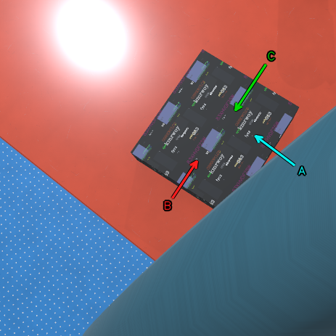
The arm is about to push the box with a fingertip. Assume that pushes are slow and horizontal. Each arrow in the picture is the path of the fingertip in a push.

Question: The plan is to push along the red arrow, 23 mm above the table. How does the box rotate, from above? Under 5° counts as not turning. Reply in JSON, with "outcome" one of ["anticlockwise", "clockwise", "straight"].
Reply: {"outcome": "straight"}

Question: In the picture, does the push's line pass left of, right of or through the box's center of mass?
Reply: Through it

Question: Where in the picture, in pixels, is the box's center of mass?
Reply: (216, 134)

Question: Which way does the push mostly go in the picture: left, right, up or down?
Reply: up

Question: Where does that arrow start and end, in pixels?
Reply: From (172, 197) to (196, 161)
